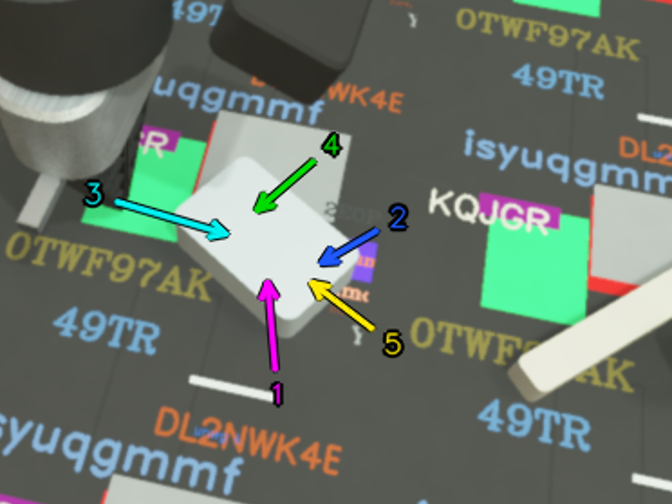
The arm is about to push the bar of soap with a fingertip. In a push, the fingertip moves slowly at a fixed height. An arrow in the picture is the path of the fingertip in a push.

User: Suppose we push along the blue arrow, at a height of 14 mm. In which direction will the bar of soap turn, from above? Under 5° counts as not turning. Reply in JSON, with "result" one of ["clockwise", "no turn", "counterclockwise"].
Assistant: {"result": "clockwise"}

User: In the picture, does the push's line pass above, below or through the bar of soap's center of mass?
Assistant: Below it

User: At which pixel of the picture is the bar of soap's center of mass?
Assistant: (264, 246)

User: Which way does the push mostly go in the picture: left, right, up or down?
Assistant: left
